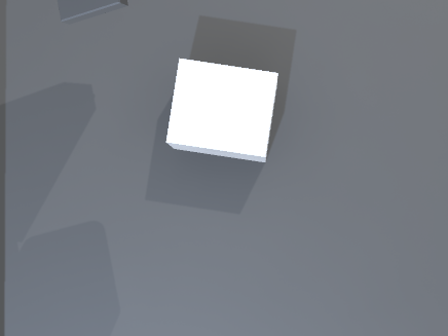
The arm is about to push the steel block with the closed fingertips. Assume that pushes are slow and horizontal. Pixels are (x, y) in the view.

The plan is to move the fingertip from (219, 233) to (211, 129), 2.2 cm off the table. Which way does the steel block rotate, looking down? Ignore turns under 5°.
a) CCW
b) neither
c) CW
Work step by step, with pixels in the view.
In the view, it goes mostly up.
The center of mass is at (224, 112).
The push's line passes left of the center of mass.
Pushing up, left of the center of mass, turns it clockwise.
Answer: c
